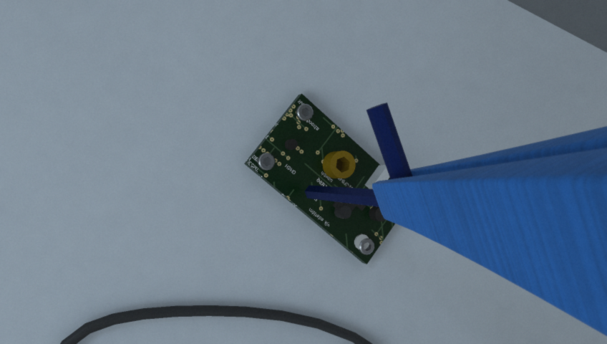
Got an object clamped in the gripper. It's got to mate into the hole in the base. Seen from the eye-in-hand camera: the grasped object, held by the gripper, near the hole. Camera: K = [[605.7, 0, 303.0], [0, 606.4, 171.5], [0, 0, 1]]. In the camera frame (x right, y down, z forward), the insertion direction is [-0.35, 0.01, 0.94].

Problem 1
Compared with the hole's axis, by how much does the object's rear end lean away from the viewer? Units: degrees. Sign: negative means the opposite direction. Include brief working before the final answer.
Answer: If it were straight, the object would be seen about 21° from end-on
It's seen about 20° from end-on
Its rear end leans 21 - 20 = 1° toward the viewer, so its tip points away from the viewer
Answer: -1
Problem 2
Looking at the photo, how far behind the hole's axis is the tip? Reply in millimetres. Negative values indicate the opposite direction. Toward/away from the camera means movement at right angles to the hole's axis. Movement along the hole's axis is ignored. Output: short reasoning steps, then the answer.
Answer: Tip at [311, 192], hole at [342, 164]
Gap along the axis ≈ 1.1 mm
Pushed straight in, it lands at [310, 192]
Its miss has a component of 32.4 px toward the viewer
Scale that way ≈ 2.33 px/mm
Offset = 32.4 / 2.33 = 13.9 mm
Answer: -13.9
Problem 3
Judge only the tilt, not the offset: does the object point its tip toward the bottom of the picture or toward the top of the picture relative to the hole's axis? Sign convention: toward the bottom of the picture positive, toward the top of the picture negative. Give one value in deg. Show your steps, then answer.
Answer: Tip at [311, 192]
50 mm back along its center line: [365, 197]
If it were straight, that would be at [368, 196]
The difference has a component of 1.1 px toward the bottom of the picture
At about 3.19 px/mm, that's 1.1 / 3.19 = 0.3 mm
Its rear end leans asin(0.3 / 50) = 0° that way
Answer: 0
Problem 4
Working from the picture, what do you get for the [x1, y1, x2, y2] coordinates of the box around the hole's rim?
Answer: [336, 157, 349, 172]
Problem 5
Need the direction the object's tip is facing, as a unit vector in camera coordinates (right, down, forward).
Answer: [-0.33, 0.00, 0.94]
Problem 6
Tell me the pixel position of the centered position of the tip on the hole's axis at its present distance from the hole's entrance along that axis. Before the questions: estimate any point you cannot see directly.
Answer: [344, 164]
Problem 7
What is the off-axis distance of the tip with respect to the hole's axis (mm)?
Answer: 17.7 mm
